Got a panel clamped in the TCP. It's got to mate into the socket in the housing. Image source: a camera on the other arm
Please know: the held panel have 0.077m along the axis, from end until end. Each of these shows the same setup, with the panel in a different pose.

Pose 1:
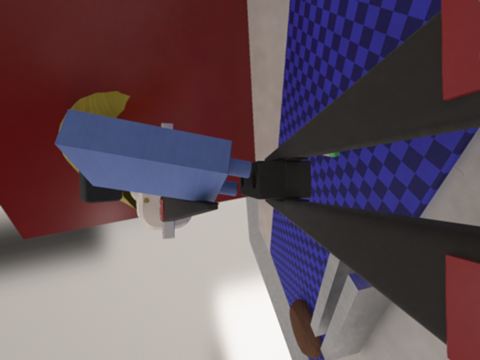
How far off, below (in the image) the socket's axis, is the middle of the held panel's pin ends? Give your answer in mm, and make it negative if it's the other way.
+0.2

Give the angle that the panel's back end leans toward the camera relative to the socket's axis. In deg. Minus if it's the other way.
0

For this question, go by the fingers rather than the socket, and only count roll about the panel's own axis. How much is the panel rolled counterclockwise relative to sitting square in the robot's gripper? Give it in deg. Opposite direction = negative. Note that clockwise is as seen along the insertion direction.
+20

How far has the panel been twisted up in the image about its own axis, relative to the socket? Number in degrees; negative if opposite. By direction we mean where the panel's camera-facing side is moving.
+20

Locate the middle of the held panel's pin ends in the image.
(243, 180)

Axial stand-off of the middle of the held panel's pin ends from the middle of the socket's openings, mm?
2.4 mm

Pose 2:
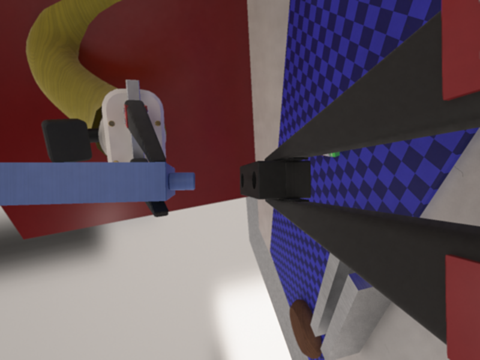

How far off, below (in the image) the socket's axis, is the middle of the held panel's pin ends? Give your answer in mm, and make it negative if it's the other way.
0.0

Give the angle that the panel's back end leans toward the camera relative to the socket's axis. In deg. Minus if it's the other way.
0

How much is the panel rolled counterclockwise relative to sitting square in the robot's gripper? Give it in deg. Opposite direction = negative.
+18

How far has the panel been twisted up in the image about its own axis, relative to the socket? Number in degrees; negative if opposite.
0

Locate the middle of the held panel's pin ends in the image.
(194, 181)

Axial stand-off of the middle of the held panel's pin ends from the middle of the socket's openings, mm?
26.8 mm

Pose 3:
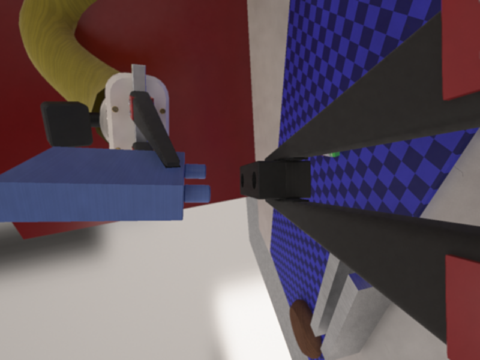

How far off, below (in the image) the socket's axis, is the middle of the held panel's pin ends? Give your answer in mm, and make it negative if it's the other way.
+0.3

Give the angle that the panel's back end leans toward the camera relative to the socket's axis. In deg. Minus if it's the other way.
+2

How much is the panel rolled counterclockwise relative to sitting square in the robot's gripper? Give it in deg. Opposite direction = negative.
0

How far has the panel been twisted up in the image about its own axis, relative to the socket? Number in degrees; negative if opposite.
-21

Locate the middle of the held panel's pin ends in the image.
(207, 181)

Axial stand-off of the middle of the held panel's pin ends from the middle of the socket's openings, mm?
20.7 mm

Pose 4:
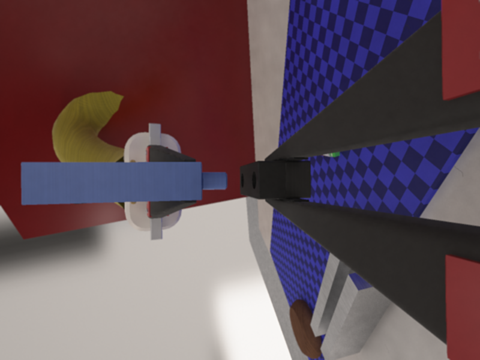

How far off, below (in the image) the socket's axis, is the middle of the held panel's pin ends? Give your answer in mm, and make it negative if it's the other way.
0.0

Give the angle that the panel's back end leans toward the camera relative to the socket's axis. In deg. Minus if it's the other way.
0

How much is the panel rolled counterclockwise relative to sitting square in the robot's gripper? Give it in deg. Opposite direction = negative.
0

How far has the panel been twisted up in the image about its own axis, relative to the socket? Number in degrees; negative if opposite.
0

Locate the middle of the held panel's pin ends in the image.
(222, 180)

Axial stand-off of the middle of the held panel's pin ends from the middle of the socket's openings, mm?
12.8 mm

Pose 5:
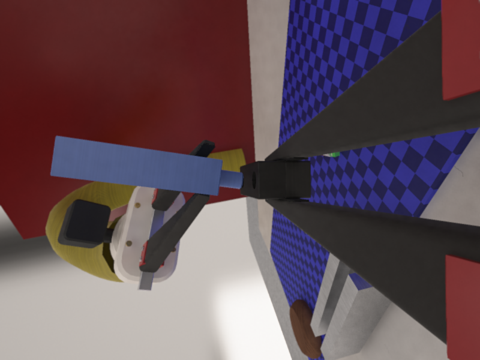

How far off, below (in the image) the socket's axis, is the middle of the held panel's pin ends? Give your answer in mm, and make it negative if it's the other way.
-0.1

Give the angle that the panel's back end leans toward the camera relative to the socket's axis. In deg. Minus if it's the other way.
0

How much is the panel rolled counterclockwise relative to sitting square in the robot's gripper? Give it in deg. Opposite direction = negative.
-27

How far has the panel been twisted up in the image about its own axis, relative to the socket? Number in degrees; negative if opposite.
-1

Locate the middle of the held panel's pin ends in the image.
(236, 180)

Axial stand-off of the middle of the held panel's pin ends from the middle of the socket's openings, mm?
5.0 mm

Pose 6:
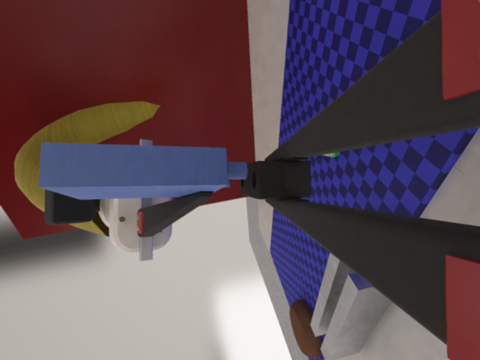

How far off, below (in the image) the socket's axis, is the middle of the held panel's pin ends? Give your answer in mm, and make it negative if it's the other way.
-2.2

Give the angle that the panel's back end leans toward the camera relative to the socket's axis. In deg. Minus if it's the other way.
+7

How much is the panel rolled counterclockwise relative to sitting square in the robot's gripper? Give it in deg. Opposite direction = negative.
0

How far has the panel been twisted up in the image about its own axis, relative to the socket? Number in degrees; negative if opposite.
+9

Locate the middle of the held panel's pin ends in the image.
(236, 176)

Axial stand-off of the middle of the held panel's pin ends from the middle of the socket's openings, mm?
5.5 mm

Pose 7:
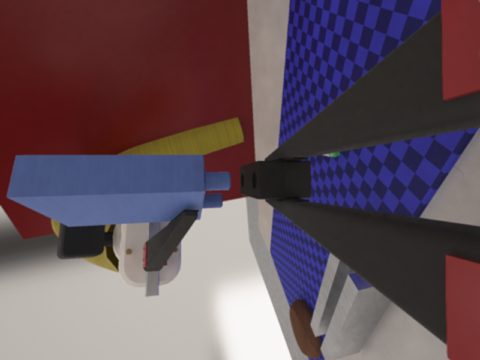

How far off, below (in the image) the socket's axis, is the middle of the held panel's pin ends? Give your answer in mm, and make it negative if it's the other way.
+5.5

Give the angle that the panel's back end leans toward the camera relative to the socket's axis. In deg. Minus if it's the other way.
+1

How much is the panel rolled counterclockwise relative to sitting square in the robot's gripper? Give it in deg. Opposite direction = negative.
+3

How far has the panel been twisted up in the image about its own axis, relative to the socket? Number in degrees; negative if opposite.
+21

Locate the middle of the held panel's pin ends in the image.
(225, 191)

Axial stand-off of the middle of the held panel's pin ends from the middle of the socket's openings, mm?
12.4 mm

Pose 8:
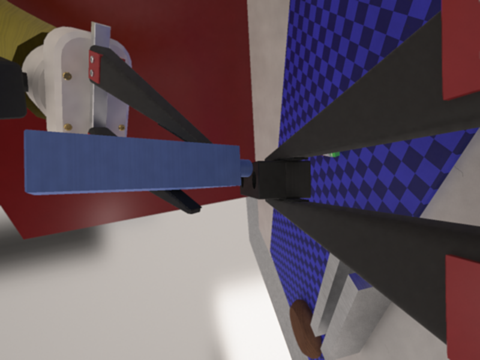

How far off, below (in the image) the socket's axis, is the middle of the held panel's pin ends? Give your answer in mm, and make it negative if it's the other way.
-4.8

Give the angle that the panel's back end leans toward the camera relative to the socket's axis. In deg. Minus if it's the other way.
+26

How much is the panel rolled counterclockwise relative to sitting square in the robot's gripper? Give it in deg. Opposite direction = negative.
+31

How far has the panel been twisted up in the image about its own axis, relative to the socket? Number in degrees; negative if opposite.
+3

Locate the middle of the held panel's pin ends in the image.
(230, 171)

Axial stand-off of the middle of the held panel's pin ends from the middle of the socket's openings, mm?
9.8 mm
